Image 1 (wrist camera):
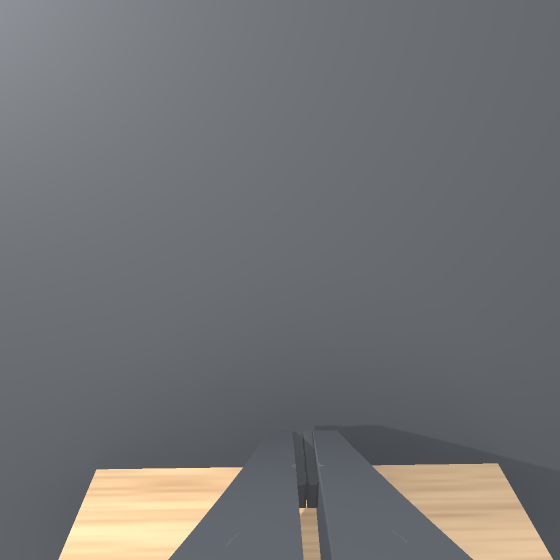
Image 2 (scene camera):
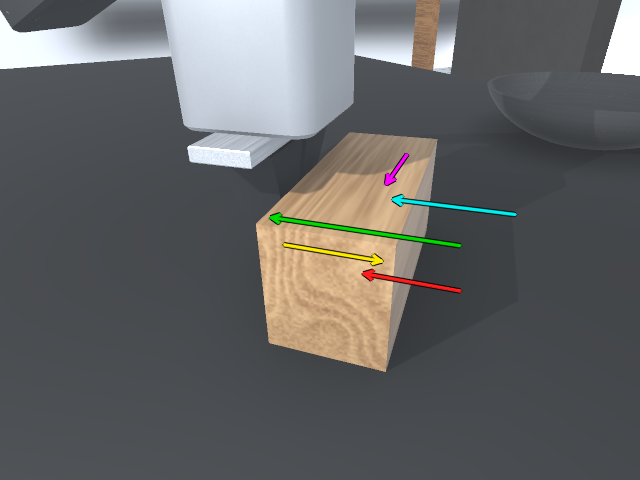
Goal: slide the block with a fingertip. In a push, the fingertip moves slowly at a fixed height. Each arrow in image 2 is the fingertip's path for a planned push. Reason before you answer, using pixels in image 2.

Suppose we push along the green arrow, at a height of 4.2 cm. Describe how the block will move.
Center of mass: (364, 227)
Path: (459, 245) to (271, 217)
Looking along the push, its line passes 3.2 cm left of the center of mass.
Pushing on the left turns it clockwise.
Answer: It slides, and turns clockwise by about 50° (seen from above).
